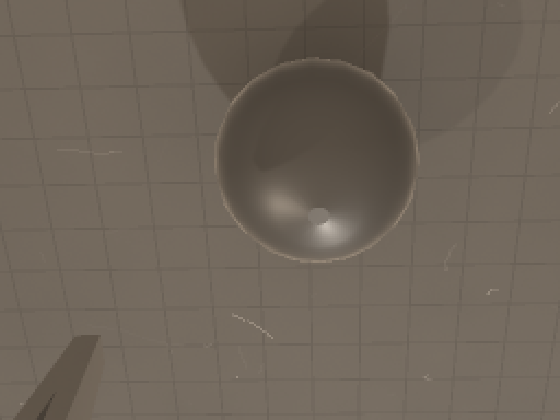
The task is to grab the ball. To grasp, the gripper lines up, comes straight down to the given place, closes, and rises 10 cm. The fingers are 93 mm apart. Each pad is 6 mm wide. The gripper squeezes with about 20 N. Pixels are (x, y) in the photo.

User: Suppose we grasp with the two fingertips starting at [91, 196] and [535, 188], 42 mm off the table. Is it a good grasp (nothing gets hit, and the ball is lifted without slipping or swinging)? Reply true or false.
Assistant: false
